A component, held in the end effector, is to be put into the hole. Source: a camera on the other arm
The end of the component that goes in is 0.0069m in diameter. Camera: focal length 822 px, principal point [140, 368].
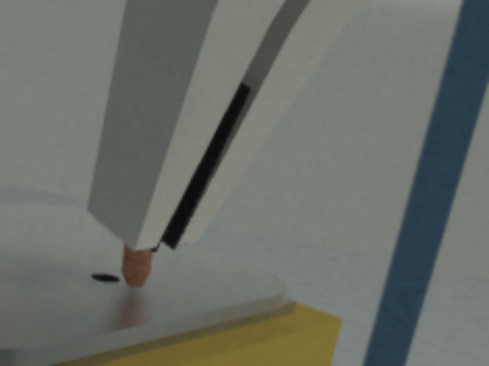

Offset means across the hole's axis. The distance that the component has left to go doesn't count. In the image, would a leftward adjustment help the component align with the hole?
Yes

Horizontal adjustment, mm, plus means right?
-7.2 mm

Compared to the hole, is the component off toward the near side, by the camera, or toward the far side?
Toward the near side, 6.2 mm.
